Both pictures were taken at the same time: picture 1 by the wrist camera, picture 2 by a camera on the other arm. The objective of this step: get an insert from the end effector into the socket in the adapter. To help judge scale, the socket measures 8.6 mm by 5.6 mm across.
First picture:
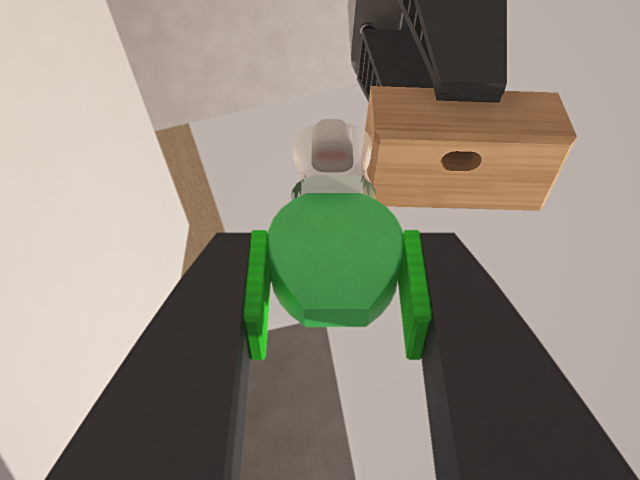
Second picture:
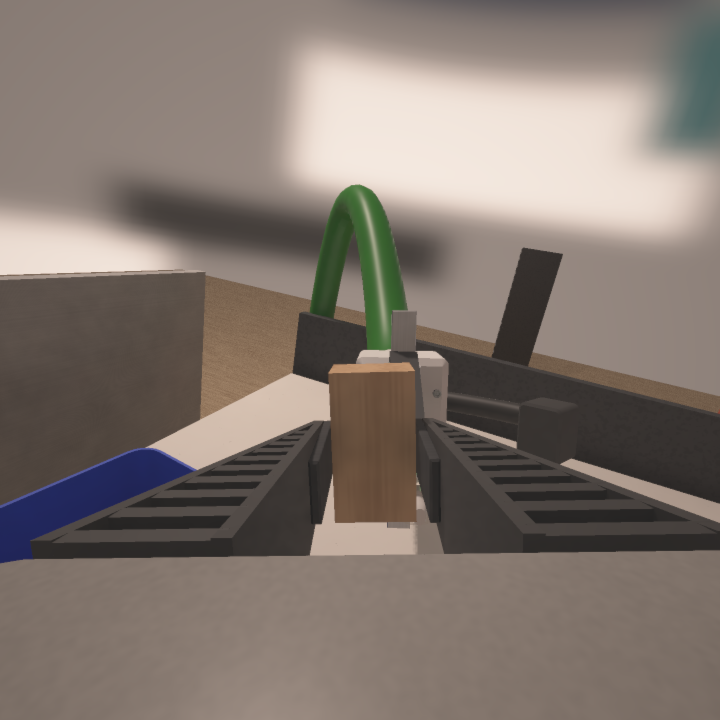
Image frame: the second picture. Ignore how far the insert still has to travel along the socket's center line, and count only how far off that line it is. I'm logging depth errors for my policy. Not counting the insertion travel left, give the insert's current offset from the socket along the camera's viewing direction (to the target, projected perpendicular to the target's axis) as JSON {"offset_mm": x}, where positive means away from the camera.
{"offset_mm": 29.1}

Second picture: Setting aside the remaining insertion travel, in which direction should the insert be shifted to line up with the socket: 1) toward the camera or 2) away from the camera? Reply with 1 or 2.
1

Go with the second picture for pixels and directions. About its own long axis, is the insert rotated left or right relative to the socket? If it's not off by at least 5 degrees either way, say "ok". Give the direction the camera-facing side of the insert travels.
ok

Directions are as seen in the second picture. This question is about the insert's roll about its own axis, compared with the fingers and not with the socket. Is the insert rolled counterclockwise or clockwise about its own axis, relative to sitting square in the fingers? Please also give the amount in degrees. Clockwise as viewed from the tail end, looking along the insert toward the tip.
0.0 degrees

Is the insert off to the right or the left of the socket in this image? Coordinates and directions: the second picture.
The right

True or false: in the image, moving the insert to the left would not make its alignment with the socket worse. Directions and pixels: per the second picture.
True
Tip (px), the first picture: [331, 126]
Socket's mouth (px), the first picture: [461, 161]
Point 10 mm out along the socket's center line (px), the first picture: [468, 195]
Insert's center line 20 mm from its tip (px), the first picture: [333, 200]
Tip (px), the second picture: [419, 517]
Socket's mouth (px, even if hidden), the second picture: [388, 435]
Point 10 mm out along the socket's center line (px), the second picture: [386, 425]
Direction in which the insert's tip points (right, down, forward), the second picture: [-0.03, 0.14, -0.99]
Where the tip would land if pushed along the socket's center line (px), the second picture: [420, 520]
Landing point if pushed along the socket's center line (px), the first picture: [331, 120]
